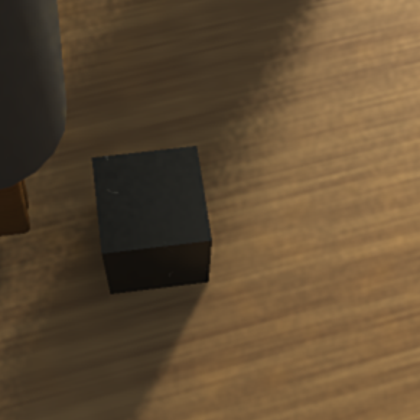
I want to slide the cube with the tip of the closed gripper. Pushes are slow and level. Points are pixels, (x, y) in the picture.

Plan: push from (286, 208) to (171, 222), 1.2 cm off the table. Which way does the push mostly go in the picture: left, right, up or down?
left

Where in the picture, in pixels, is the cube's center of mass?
(152, 222)

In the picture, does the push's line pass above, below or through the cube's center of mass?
Through it

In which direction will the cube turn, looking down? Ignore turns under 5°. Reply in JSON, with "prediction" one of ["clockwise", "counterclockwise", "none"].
{"prediction": "none"}
